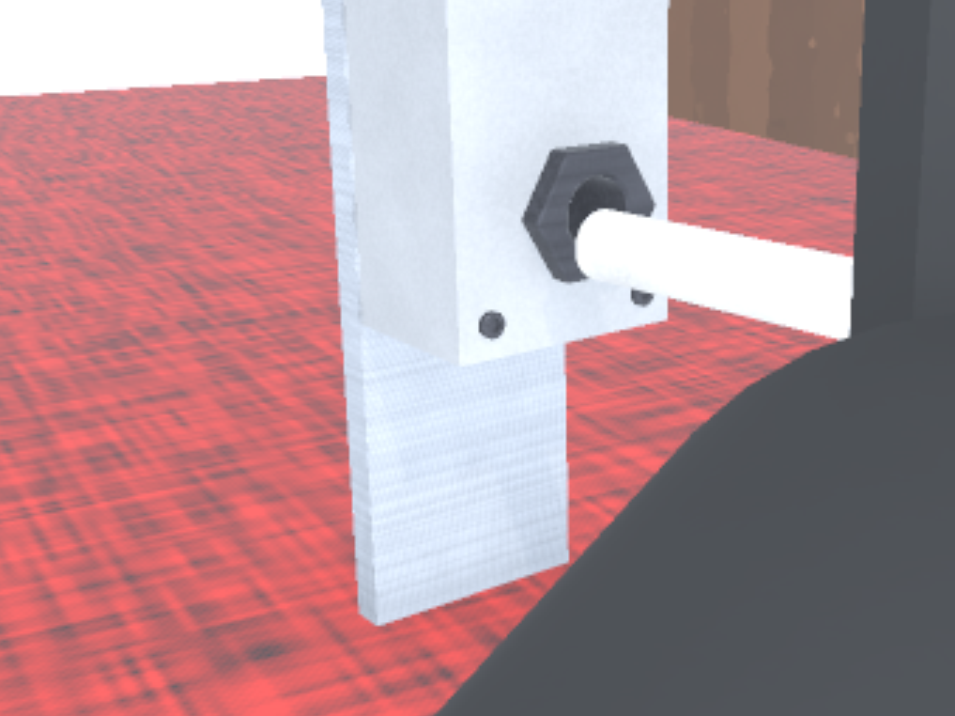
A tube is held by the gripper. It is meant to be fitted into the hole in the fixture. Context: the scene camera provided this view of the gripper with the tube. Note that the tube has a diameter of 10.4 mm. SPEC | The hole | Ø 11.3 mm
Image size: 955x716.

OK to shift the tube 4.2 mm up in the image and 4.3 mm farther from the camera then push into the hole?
Not yet. Tilt the tube's rear end 2° down in the image and 6° closer to the camera, pivoting on its leading end. Then make that move, and push it straight in.
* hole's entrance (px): (599, 214)
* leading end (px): (601, 244)
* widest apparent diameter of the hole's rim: 75 px
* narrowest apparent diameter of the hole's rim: 58 px
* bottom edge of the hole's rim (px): (589, 250)
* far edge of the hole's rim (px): (626, 222)
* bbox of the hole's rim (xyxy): [569, 177, 628, 251]
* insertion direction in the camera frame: [-0.64, -0.23, 0.73]
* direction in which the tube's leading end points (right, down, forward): [-0.72, -0.20, 0.67]
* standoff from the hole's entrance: 7.5 mm
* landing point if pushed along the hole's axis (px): (570, 235)
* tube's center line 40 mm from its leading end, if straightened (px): (797, 300)
